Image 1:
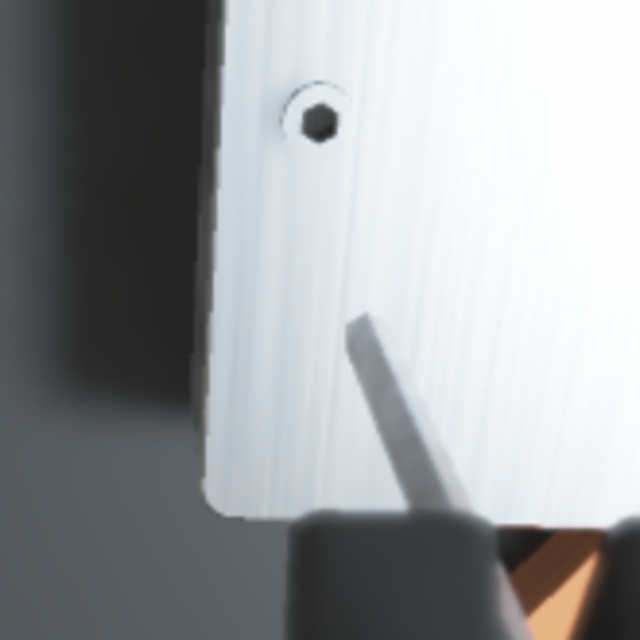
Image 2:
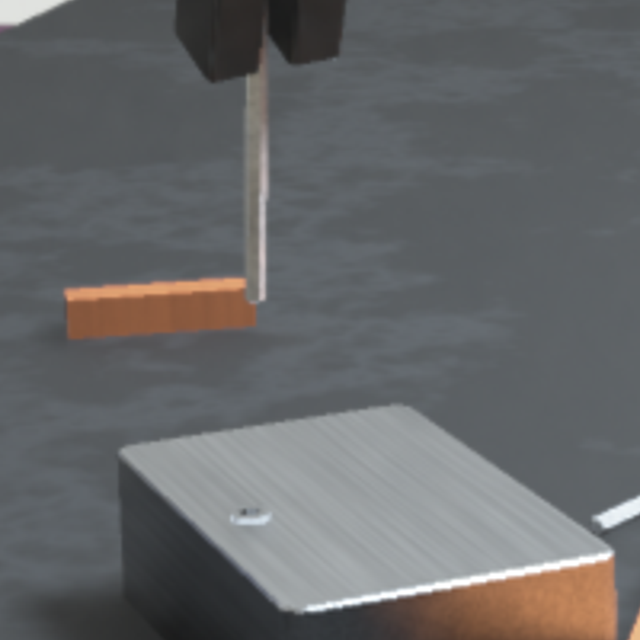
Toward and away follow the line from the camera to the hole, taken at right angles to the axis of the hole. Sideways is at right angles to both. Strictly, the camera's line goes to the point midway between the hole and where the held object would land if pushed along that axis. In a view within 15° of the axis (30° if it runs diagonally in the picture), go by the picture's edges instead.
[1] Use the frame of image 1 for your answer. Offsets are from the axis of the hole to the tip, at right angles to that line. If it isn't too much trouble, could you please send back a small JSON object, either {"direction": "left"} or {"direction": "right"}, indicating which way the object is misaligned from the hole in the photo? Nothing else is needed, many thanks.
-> {"direction": "left"}
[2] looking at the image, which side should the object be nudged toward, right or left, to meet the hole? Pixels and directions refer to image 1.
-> right
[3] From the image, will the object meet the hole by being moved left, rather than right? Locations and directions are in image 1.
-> No
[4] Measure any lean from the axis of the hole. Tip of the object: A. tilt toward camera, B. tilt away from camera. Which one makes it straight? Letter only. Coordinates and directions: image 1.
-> B
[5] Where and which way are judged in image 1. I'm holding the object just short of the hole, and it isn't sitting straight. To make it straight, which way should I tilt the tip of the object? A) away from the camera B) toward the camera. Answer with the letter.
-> A
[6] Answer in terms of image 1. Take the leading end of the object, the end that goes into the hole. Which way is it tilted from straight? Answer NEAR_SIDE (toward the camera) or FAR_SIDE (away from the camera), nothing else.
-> NEAR_SIDE
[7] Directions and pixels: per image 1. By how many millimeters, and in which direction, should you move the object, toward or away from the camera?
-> 5 mm toward the camera
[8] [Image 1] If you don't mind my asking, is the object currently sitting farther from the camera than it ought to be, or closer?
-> farther
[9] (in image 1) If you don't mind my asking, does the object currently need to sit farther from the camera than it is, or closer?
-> closer
